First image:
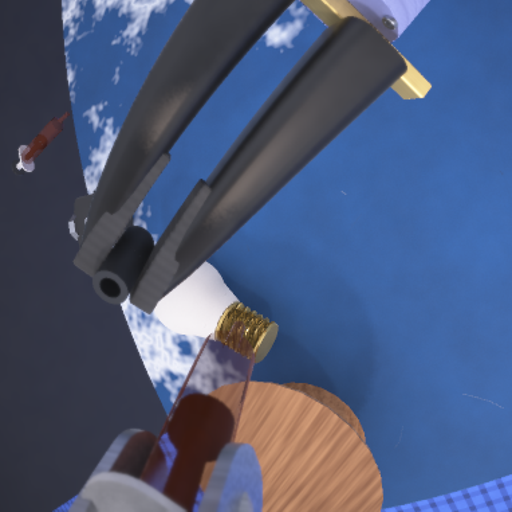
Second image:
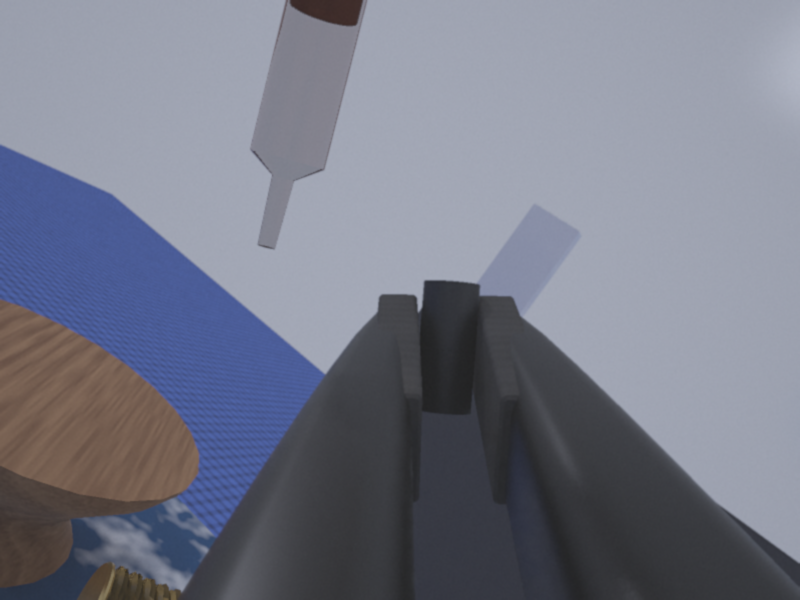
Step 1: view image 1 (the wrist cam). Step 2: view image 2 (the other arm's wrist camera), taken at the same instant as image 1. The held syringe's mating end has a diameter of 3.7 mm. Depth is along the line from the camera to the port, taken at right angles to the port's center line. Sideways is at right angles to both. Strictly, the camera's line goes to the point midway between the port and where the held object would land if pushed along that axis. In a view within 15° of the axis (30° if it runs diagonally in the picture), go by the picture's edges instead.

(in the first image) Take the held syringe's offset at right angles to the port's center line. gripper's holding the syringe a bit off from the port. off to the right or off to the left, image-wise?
to the right
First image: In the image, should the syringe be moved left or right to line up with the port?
Left
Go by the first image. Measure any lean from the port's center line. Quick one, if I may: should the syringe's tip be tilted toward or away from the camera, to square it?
Toward
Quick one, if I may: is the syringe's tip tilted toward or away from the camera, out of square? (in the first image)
Away
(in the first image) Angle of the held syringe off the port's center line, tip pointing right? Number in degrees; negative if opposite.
8.1
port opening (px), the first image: (110, 287)
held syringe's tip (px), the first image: (239, 325)
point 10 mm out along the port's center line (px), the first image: (96, 311)
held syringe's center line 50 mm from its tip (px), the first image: (190, 461)
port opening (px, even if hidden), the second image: (452, 282)
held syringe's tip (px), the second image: (266, 246)
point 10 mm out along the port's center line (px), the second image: (456, 230)
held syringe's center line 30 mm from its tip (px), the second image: (310, 65)
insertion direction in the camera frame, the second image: [-0.08, 1.00, -0.05]
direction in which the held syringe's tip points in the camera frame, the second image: [-0.26, 0.96, 0.13]
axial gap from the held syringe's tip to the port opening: 2 mm
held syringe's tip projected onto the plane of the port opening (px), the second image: (265, 259)
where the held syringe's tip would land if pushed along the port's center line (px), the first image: (240, 320)
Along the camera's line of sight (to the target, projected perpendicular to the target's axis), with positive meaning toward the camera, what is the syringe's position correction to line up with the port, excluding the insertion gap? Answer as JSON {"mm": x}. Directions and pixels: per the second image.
{"mm": -15}
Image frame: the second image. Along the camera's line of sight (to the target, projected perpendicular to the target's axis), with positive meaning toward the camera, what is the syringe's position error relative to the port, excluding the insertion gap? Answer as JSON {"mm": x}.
{"mm": 15}
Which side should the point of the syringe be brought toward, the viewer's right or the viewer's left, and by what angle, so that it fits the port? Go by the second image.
The viewer's right, 10.1°
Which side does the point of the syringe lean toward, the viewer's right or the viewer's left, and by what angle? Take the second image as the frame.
The viewer's left, 10.1°
